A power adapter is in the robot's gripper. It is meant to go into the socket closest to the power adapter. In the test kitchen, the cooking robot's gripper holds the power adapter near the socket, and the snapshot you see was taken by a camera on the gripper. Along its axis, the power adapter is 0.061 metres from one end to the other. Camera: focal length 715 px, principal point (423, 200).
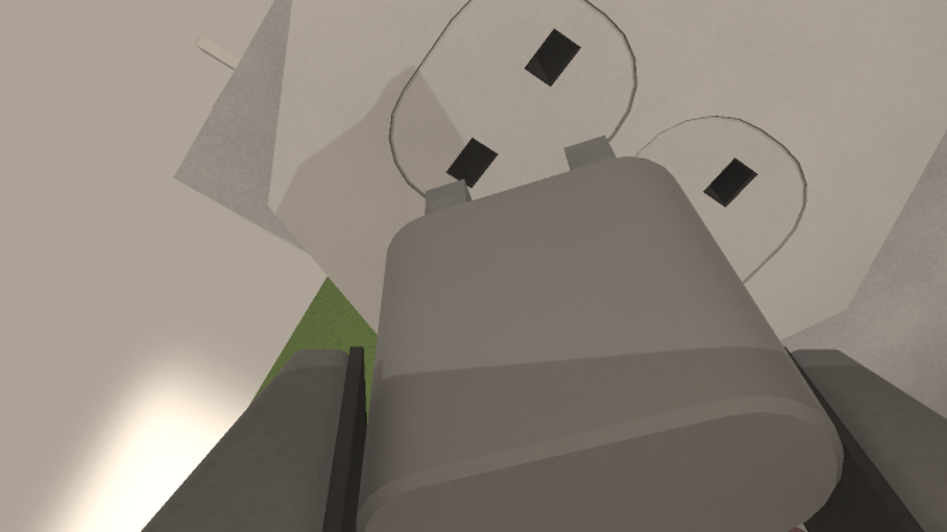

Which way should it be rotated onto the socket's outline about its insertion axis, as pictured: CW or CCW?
CCW
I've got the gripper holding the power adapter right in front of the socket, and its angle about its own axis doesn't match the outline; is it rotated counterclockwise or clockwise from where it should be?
It's rotated 36° clockwise from where it should be.
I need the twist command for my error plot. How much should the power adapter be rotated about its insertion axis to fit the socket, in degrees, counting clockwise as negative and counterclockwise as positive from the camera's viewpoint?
36°
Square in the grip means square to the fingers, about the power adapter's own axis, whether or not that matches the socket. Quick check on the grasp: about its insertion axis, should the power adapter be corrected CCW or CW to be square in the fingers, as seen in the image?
CW
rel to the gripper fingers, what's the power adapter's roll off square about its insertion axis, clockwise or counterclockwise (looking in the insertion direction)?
counterclockwise
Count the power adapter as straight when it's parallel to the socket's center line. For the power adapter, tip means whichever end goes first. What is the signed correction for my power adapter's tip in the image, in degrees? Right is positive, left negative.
-2°
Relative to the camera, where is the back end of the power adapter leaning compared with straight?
Away from the camera
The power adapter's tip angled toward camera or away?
toward
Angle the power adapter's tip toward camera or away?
away
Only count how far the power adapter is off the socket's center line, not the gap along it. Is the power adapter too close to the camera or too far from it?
Too far
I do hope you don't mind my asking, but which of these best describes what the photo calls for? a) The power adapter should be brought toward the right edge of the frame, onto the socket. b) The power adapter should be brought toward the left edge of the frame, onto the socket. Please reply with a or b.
a
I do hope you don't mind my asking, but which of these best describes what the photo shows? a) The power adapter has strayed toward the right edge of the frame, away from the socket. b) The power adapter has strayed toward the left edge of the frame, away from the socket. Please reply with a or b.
b
